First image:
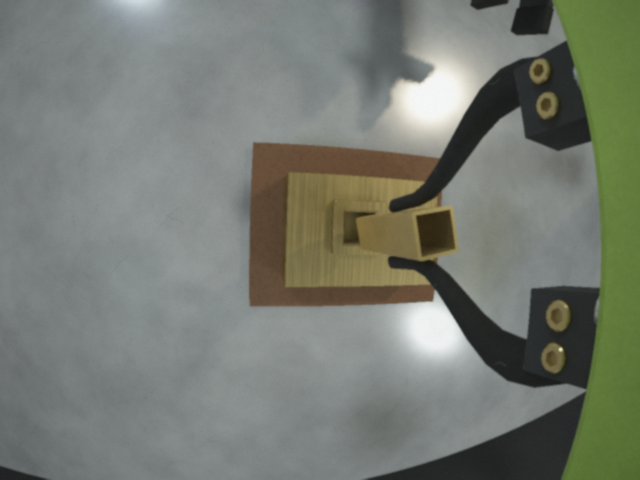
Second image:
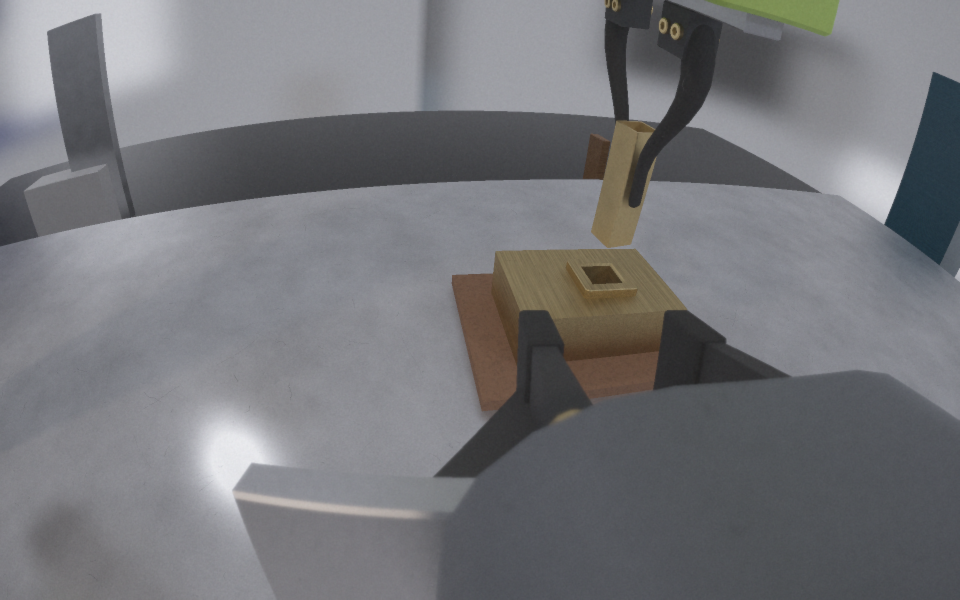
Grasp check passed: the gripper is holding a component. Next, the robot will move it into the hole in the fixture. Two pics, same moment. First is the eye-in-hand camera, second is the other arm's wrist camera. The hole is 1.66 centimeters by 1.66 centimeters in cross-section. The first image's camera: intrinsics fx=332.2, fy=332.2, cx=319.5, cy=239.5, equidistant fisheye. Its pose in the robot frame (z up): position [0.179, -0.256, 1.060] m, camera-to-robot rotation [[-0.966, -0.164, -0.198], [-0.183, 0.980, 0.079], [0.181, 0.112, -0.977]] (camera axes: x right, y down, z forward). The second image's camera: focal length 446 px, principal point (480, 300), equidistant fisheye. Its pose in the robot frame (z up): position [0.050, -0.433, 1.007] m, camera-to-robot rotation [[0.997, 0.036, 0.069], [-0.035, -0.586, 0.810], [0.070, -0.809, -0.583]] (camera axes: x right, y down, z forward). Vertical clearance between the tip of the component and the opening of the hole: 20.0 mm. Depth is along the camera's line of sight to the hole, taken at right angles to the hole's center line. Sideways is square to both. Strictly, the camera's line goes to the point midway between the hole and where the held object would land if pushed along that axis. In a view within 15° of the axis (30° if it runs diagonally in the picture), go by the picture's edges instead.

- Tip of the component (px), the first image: (373, 231)
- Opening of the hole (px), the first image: (360, 228)
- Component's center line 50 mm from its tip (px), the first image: (426, 232)
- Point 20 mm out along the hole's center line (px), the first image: (373, 231)
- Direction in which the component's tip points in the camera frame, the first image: [-0.19, -0.03, 0.98]
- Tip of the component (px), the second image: (611, 237)
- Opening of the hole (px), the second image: (602, 273)
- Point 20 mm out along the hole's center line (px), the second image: (611, 237)
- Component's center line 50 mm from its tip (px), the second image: (636, 139)
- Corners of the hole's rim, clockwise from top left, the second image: (581, 264), (610, 263), (623, 281), (593, 282)
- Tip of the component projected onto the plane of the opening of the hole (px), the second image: (602, 273)
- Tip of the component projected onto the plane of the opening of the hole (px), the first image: (360, 227)

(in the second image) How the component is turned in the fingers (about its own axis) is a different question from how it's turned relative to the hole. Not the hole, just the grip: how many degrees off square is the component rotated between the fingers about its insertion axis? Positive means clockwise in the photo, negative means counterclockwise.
-13°

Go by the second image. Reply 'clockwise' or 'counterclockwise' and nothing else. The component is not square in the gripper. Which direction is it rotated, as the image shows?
counterclockwise

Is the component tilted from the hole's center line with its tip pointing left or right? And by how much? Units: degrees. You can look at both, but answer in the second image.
Left, 2 degrees

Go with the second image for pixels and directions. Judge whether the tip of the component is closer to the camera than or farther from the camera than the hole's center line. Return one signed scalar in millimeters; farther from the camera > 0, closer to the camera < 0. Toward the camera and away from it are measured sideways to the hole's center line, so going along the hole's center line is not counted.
-0.1

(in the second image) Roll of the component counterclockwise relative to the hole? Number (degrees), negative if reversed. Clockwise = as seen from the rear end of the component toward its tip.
+11

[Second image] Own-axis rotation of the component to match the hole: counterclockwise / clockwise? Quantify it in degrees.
Clockwise, 11 degrees

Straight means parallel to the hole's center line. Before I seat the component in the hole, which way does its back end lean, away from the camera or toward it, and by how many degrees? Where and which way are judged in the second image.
Toward the camera, by 4 degrees.

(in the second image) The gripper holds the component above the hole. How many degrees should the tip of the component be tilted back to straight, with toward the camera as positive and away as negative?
+4°
